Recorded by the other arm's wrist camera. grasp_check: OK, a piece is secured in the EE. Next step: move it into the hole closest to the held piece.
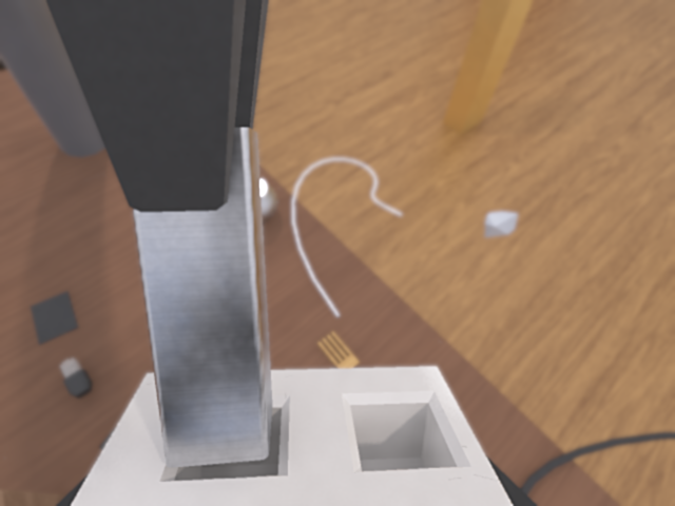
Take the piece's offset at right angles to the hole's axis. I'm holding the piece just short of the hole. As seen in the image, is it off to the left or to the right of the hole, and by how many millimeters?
To the left, 1.8 mm
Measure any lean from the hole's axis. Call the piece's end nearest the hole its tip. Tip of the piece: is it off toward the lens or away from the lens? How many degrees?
Toward the lens, 5°
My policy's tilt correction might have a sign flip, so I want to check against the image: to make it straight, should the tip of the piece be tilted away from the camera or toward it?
The tip should be tilted away from the camera.
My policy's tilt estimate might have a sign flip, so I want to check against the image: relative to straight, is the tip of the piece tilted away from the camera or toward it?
The tip is tilted toward the camera.
